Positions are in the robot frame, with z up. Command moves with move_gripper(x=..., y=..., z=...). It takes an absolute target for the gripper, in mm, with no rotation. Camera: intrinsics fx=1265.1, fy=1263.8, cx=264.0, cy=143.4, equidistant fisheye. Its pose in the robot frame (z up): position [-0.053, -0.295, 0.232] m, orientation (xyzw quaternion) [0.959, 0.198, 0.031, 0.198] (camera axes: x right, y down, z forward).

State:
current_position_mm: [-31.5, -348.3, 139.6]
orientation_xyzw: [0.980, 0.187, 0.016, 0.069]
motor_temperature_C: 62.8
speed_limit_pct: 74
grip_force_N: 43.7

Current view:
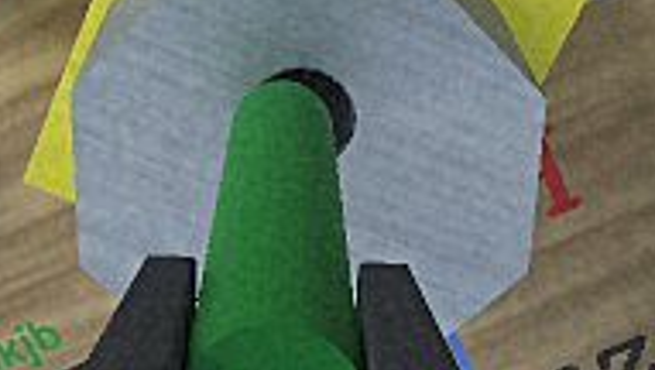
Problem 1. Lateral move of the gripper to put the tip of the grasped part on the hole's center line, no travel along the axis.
move_gripper(x=-29.6, y=-346.2, z=139.6)
